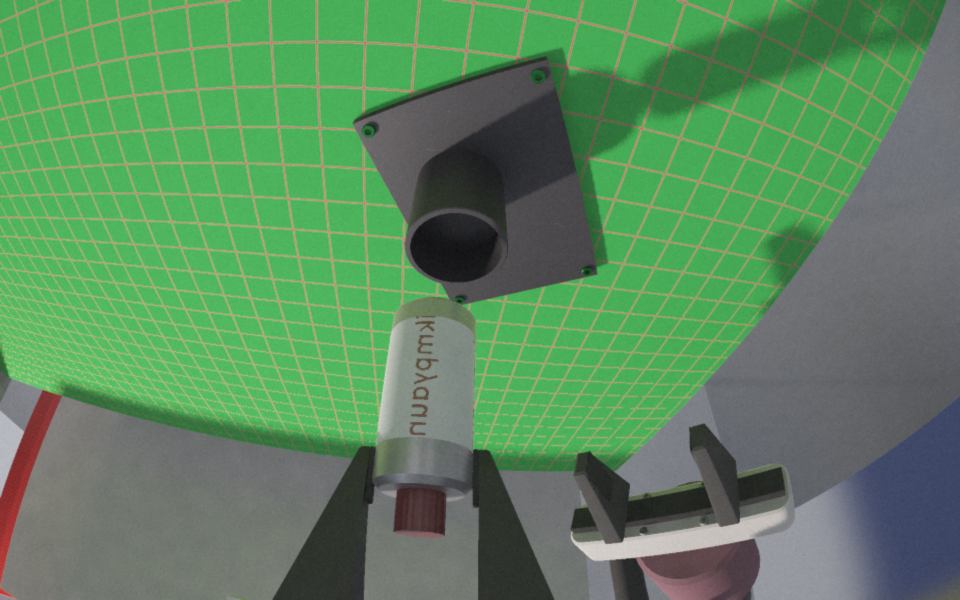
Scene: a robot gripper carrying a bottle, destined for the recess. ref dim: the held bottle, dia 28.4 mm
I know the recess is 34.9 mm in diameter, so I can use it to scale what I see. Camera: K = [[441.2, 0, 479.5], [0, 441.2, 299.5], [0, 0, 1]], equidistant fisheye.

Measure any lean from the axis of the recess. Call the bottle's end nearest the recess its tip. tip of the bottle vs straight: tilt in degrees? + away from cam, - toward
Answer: -5°
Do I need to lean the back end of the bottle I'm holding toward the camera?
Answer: Yes.
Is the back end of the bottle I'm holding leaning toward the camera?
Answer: No.
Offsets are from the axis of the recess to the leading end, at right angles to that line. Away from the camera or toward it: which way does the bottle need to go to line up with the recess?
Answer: toward
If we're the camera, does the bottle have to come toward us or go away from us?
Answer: toward us
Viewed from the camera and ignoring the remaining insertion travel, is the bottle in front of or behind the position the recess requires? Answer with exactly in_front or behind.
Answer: behind
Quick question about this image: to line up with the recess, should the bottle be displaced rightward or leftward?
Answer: It should be displaced rightward.
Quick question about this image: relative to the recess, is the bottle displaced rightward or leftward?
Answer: It's displaced leftward.
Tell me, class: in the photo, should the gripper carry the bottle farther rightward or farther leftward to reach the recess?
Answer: It should carry it farther rightward.
